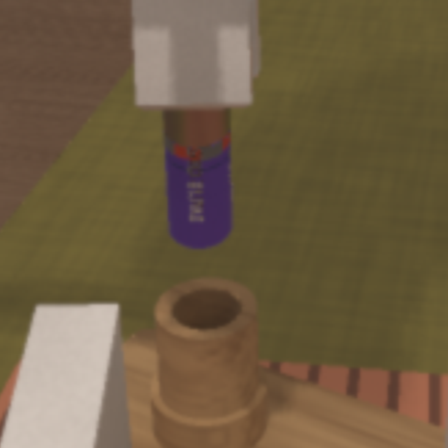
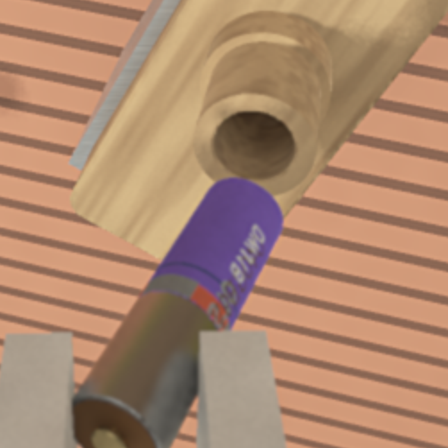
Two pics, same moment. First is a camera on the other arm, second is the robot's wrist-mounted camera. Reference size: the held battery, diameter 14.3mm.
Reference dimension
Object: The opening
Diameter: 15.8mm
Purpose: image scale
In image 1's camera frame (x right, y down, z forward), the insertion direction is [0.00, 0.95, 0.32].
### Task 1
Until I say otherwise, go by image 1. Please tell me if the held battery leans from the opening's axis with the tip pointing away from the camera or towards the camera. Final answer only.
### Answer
Away
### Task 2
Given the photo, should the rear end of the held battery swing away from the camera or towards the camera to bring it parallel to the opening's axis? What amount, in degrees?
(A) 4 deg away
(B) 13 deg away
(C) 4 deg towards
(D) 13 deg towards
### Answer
B
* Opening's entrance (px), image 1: (206, 307)
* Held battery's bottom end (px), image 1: (200, 226)
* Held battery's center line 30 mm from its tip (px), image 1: (196, 123)
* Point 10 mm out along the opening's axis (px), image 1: (205, 269)
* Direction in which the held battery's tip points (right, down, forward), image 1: [-0.02, 0.85, 0.53]
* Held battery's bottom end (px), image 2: (244, 211)
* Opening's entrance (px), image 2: (253, 147)
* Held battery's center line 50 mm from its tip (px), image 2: (112, 438)
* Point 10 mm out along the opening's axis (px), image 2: (248, 177)
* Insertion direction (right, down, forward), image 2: [0.20, -0.46, 0.86]
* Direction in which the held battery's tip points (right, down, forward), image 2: [0.42, -0.45, 0.79]
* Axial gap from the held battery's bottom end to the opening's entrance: 21 mm
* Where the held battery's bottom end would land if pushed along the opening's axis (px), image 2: (256, 144)
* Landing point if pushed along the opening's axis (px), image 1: (203, 306)
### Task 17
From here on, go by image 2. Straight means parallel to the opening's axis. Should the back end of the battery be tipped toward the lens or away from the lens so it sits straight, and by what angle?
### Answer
Toward the lens, 3°
